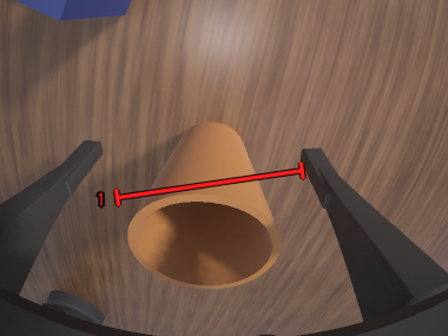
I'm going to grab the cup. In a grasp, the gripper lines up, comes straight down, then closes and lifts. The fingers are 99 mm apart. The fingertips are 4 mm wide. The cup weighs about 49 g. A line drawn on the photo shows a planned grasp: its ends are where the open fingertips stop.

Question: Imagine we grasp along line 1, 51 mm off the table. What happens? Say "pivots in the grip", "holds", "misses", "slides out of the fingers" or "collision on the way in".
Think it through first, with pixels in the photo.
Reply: Open fingertips: (117, 197) and (302, 170)
Way in: clear.
The fingers overlap it by 35 mm from their tips.
Width at the pads: 62 mm
Once gripped, the pads press on it about 10° from head-on.
Weight: about 49 g
Center of mass: (208, 189), 8 mm horizontally from the middle of where it's gripped
The pads can hold that.
Answer: holds
